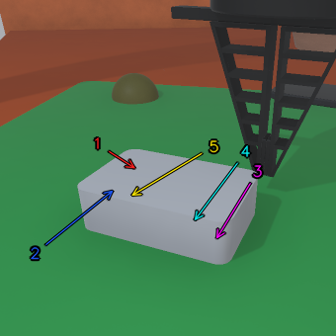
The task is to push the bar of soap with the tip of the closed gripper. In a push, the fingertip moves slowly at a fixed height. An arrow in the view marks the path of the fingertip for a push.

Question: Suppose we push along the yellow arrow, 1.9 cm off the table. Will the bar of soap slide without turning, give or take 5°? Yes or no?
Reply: No
